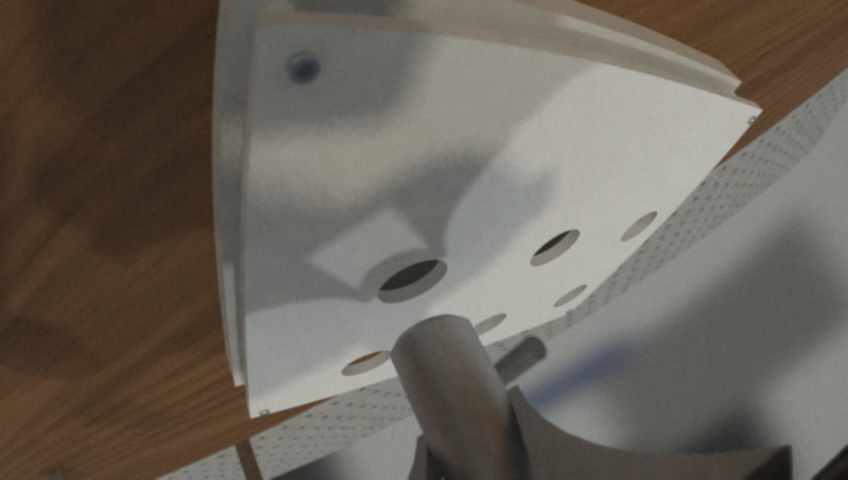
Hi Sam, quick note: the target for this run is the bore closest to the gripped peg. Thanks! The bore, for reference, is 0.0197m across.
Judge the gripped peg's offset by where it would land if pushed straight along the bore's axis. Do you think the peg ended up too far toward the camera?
Yes
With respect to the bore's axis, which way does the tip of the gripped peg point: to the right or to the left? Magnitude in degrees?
1° right
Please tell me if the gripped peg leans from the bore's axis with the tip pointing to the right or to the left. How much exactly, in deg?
1° right
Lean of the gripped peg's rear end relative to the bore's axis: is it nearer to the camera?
Yes
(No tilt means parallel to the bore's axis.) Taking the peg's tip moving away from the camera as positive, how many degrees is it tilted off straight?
6°
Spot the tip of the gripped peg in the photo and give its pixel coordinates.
(427, 334)
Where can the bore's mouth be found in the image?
(413, 282)
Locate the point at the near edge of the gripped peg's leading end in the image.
(420, 321)
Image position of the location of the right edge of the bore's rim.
(447, 265)
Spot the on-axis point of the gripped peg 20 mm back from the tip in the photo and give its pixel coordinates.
(466, 414)
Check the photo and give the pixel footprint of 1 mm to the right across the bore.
3.9
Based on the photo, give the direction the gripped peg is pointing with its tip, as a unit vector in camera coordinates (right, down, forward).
[-0.39, -0.73, 0.56]
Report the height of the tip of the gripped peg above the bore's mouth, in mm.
17.3
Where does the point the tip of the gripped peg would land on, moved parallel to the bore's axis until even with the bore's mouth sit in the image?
(396, 270)
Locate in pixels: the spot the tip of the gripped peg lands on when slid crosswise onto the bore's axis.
(442, 340)
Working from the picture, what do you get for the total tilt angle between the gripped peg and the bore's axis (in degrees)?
6
